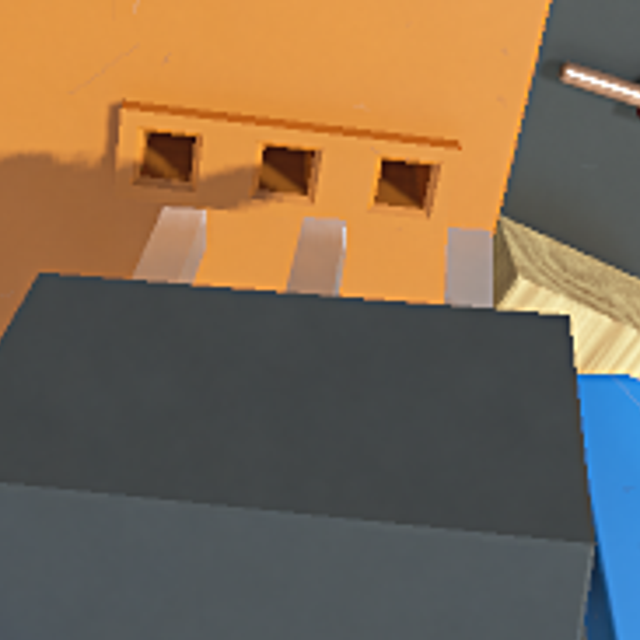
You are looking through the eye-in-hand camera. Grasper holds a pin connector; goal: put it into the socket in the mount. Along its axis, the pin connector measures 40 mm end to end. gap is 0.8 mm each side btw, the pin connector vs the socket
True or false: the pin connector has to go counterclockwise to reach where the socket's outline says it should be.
False.
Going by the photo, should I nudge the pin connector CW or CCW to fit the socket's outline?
Nudge it 8° CW.
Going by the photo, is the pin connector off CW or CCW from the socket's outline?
It's off 8° CCW.
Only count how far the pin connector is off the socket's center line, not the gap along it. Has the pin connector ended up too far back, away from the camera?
No
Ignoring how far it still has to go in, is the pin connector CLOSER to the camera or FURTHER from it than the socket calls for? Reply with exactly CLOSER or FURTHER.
CLOSER
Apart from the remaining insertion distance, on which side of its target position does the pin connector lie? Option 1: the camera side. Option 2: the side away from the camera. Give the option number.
1
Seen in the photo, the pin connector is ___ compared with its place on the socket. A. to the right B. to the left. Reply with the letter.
A
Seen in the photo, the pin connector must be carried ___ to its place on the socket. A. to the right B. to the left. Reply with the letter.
B
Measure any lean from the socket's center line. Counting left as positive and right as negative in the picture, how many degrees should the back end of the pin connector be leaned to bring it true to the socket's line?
-8°
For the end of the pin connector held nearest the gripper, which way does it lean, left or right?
left
